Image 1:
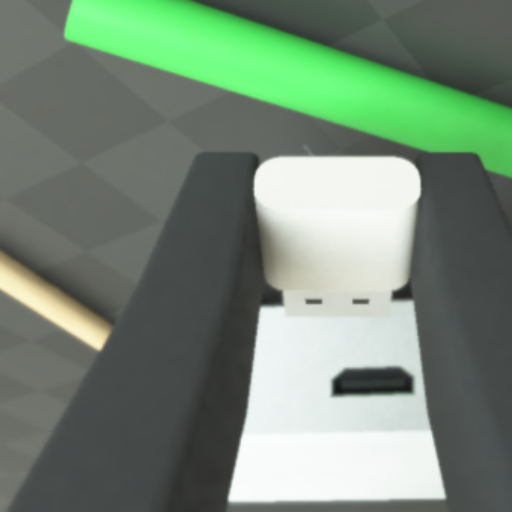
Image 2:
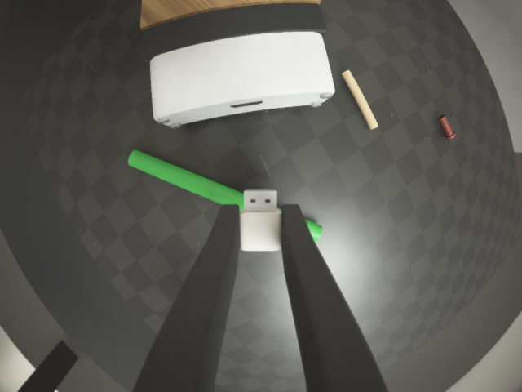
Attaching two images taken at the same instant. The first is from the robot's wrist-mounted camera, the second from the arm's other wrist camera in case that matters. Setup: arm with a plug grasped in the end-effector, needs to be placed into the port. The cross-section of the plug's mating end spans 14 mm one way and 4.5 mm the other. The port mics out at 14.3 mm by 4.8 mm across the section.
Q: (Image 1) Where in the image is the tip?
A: [337, 303]

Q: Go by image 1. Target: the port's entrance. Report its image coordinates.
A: [372, 381]

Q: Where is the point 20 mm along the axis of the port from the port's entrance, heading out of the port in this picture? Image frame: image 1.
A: [358, 327]

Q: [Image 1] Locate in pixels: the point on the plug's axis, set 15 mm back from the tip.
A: [337, 240]

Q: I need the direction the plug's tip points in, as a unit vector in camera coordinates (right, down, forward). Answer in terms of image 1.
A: [0.00, 0.66, 0.75]

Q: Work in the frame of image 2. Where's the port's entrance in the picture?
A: [246, 104]

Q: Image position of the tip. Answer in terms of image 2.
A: [260, 190]

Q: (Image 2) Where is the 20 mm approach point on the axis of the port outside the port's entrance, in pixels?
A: [253, 146]

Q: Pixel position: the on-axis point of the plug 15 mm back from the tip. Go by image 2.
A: [260, 223]

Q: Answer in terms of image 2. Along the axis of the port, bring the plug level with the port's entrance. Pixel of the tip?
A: [246, 100]

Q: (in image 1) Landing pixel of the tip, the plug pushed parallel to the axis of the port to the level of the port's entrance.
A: [371, 418]

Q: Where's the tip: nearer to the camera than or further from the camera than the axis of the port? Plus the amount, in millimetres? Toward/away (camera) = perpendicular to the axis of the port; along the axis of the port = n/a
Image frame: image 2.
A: nearer, 6.8 mm

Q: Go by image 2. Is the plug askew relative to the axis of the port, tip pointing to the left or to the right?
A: right

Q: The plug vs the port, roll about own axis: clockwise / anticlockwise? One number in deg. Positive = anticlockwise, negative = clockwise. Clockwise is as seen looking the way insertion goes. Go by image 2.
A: 2.0
